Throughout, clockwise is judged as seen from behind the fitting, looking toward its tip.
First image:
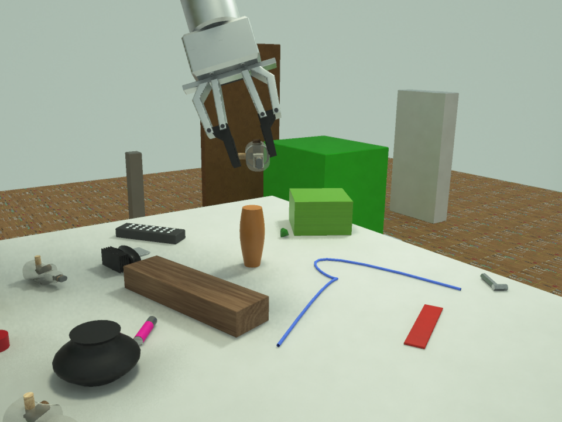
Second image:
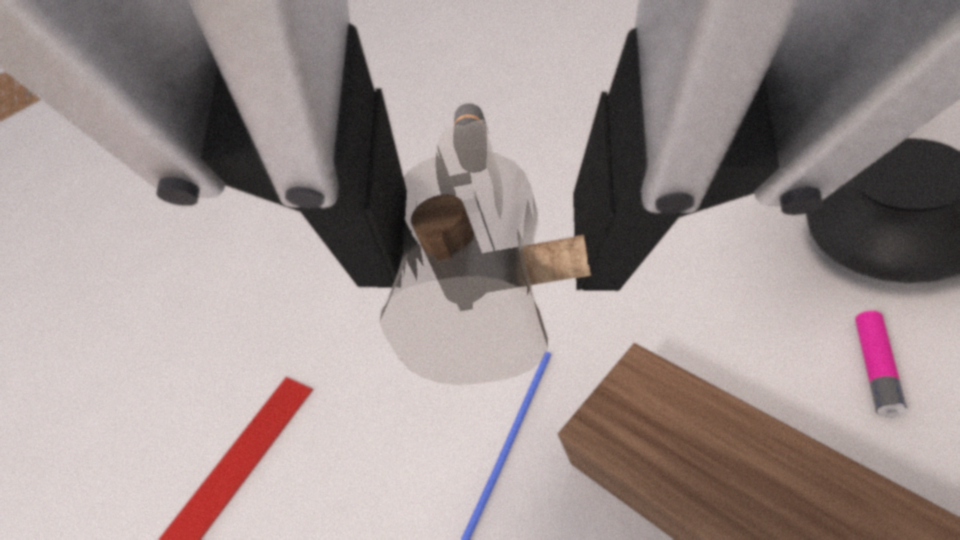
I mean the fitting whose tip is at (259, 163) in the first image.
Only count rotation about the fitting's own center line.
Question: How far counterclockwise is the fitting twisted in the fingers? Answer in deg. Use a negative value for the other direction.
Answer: 14.8

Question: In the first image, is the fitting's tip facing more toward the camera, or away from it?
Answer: toward

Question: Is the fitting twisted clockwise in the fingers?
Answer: no
